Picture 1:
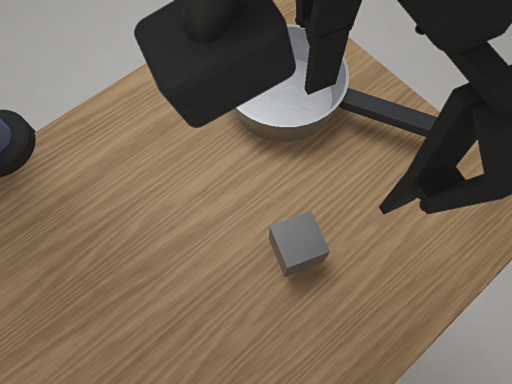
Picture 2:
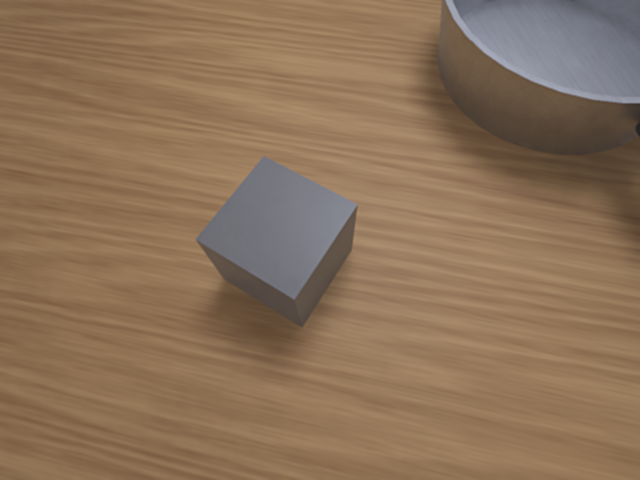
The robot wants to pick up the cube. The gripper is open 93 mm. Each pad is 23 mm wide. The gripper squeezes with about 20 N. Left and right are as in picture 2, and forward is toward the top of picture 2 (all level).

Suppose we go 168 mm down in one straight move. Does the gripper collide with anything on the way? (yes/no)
no
